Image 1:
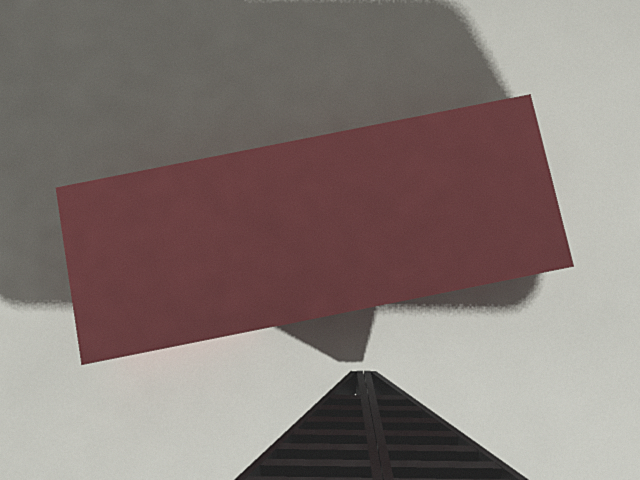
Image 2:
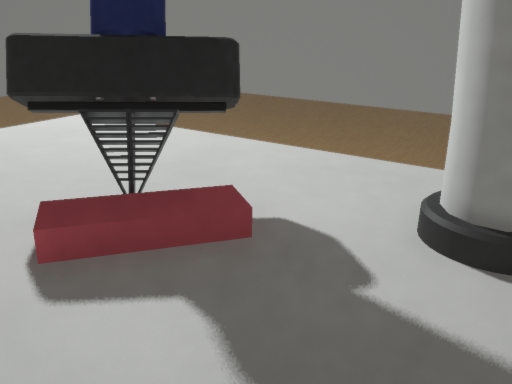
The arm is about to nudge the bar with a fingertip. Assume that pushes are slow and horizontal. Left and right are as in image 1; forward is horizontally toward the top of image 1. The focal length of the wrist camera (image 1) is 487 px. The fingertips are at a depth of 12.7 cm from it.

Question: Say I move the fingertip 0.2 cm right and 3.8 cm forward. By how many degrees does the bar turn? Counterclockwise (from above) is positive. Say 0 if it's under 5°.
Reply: 17

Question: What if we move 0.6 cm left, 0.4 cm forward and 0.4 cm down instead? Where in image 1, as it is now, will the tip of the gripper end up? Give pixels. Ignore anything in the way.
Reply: [340, 364]

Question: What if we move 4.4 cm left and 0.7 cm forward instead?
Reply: [196, 353]
